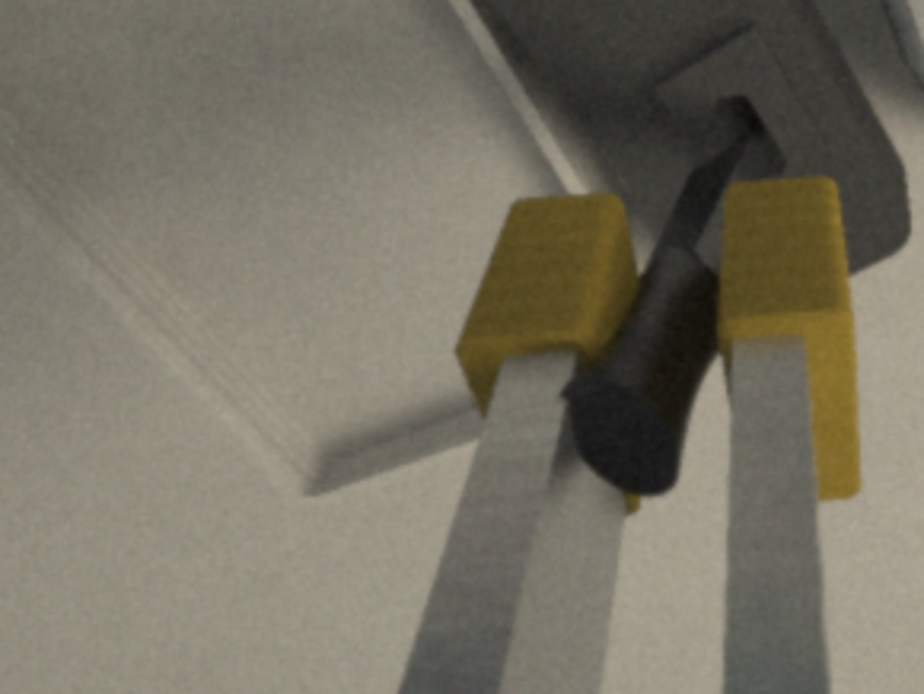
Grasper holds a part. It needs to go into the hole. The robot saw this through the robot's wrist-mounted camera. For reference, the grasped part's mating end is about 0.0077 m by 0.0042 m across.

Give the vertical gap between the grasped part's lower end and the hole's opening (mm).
7.4 mm
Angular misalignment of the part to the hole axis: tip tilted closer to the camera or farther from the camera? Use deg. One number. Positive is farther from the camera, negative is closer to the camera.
4
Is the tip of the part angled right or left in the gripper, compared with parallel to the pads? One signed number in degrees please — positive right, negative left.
7
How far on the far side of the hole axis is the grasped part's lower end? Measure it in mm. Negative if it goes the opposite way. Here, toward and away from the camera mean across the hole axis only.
0.5
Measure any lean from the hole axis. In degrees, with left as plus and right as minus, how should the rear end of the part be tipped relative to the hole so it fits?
-4°
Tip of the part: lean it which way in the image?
Left
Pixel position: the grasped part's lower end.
[764, 152]
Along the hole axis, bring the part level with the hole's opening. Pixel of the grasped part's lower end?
[769, 133]
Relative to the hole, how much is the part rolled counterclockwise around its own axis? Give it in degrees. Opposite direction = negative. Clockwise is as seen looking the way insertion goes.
1
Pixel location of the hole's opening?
[741, 121]
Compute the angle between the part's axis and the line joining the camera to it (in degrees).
18°
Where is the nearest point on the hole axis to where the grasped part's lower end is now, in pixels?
[735, 139]
